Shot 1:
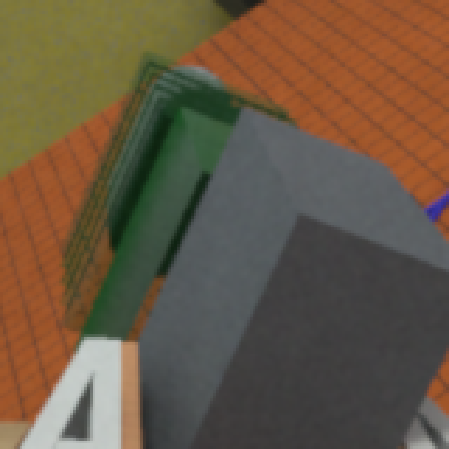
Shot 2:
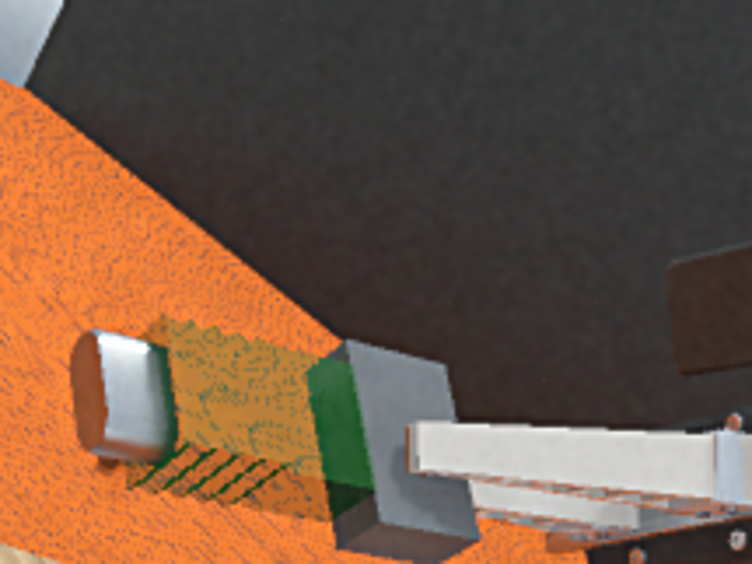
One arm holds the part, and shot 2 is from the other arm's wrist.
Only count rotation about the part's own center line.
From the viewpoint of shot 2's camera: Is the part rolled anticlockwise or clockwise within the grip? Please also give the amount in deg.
Anticlockwise, 17°
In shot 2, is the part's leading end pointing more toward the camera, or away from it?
Toward
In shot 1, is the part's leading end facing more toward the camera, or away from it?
Away
